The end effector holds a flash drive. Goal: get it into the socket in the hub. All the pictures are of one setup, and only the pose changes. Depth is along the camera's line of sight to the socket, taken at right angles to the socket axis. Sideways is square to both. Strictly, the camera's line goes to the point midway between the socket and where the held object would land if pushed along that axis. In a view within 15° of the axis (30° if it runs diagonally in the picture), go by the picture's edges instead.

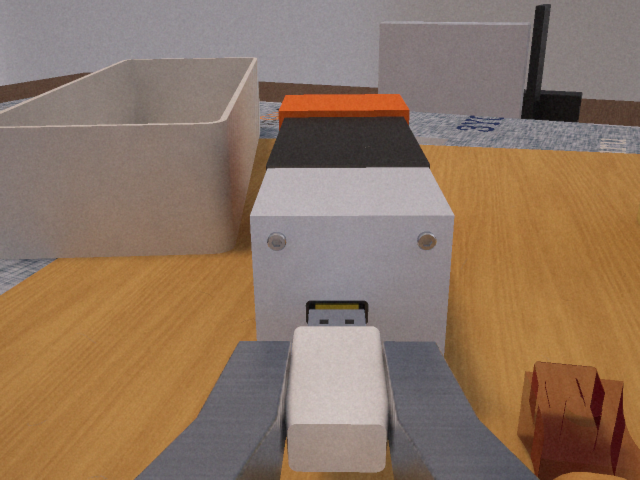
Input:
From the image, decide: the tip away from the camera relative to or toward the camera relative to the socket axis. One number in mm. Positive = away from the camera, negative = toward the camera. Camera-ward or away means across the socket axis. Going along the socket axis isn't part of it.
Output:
-0.1
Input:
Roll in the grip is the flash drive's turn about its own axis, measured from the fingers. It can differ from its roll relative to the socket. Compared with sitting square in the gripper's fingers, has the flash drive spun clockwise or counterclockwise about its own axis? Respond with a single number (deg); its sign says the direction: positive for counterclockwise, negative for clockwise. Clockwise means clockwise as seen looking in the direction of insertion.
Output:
0

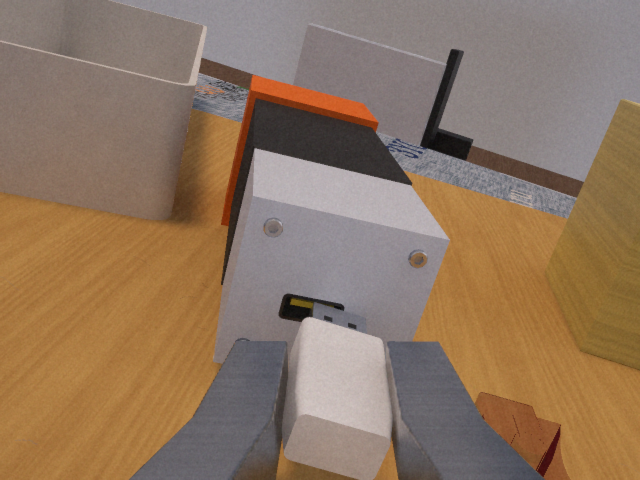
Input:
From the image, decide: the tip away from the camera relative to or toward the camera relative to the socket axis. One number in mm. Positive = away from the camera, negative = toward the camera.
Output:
+2.3
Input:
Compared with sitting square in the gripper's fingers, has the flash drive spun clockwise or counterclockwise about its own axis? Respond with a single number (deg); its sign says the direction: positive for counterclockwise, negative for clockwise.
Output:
-19

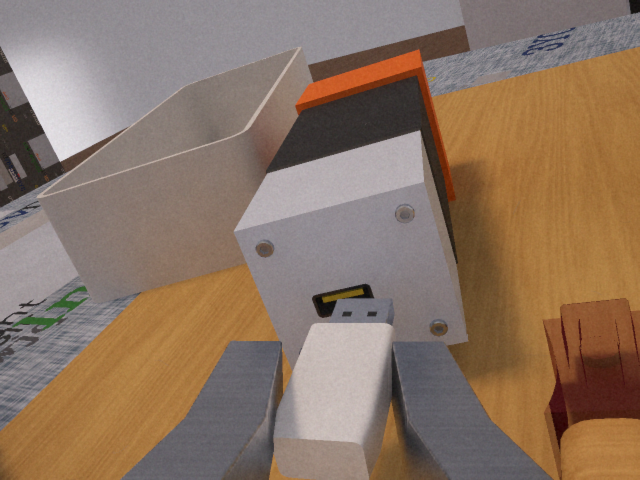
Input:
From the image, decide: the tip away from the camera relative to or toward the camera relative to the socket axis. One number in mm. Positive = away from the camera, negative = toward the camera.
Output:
-3.1
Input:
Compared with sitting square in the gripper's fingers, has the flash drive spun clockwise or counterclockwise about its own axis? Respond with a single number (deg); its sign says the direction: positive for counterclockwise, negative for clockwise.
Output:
+10

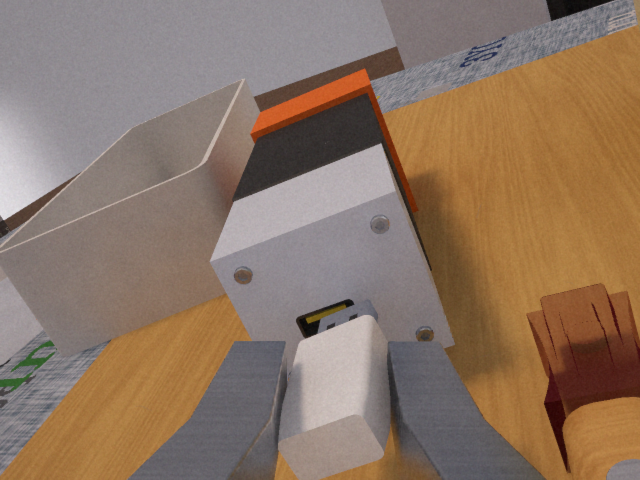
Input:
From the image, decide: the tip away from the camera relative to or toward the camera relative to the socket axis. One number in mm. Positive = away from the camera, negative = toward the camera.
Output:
-2.5
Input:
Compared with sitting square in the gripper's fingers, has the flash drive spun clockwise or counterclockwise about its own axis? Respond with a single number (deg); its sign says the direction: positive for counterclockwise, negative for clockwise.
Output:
+28

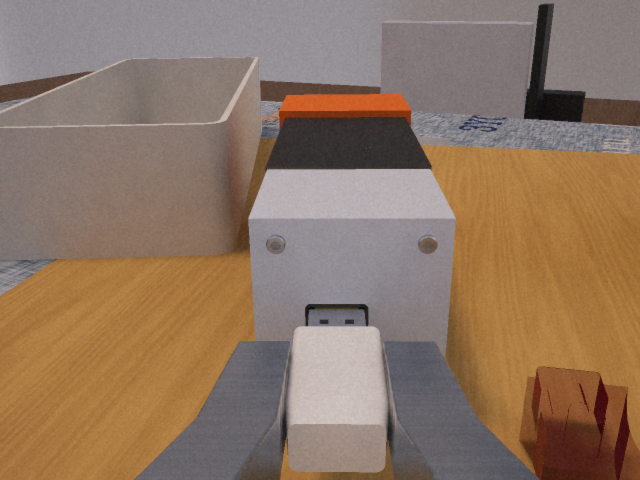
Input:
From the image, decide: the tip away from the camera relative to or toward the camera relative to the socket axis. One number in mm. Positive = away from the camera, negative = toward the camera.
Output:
0.0
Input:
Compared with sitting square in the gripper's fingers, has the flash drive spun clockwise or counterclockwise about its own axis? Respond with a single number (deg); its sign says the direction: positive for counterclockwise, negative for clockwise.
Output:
0

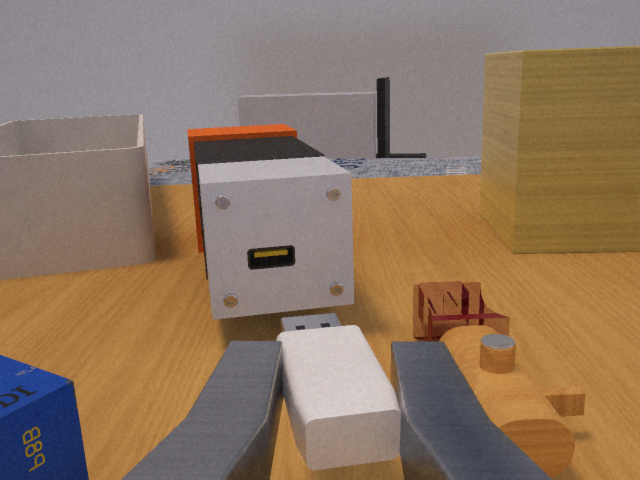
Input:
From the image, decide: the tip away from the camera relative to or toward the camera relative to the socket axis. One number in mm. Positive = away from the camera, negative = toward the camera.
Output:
+2.1
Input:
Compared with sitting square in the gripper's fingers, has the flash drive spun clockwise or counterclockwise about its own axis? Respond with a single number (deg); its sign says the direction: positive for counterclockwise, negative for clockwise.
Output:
0

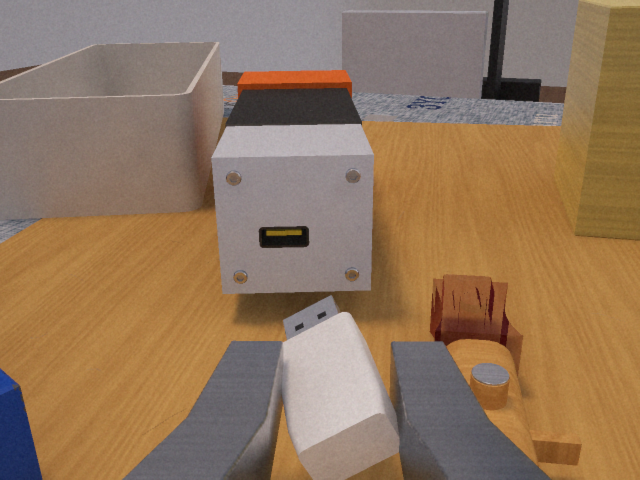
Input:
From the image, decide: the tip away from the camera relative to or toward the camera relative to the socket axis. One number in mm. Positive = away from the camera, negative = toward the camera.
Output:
+1.4
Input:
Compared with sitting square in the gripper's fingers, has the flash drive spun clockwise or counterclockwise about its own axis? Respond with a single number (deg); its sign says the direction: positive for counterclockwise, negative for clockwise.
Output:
+26

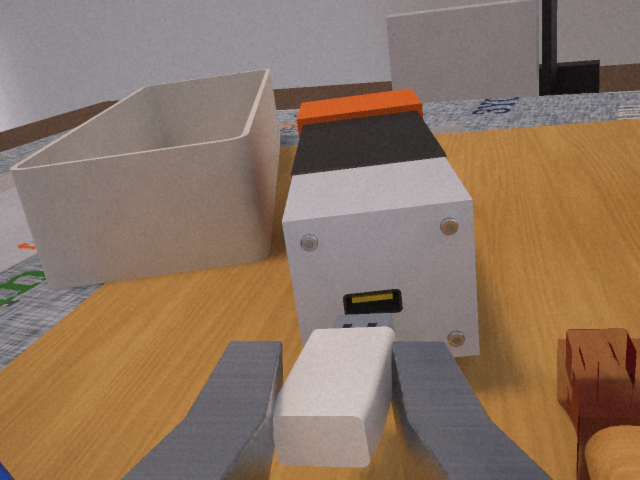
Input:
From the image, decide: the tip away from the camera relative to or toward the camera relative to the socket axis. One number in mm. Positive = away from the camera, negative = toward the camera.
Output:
-1.7
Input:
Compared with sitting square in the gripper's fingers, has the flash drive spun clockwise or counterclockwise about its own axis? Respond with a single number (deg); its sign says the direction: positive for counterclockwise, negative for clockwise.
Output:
+9
